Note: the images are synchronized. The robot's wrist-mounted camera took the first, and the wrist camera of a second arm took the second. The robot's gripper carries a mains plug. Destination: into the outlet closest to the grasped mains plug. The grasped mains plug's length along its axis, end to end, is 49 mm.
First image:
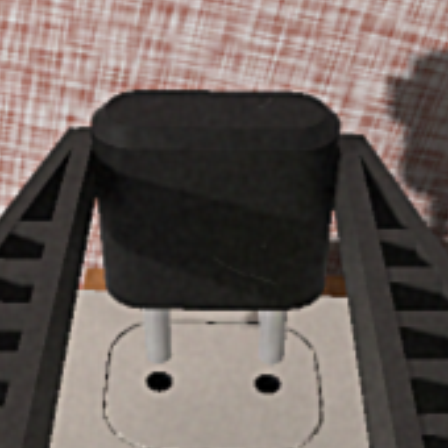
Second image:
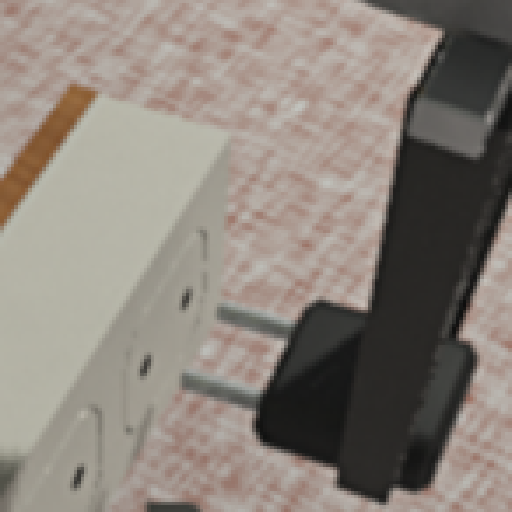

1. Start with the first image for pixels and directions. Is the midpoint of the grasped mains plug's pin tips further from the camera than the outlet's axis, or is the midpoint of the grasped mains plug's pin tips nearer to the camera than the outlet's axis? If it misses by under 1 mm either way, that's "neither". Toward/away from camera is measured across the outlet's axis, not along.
neither
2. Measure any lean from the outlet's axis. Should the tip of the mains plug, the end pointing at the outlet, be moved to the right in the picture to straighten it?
No
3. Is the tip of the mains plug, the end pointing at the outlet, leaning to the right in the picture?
Yes
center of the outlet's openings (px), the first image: [213, 383]
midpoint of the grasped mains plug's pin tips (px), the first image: [215, 356]
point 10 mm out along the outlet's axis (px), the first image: [215, 344]
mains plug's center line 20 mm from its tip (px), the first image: [215, 269]
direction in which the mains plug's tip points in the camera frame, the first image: [-0.03, 0.80, 0.60]
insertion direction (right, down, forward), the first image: [-0.07, 0.79, 0.61]
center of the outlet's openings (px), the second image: [166, 332]
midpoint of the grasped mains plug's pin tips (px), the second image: [201, 343]
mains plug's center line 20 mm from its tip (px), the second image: [302, 374]
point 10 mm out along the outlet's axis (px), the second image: [215, 348]
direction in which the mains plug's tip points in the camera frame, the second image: [-0.93, -0.32, 0.20]
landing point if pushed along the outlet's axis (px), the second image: [166, 331]
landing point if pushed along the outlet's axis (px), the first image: [213, 384]
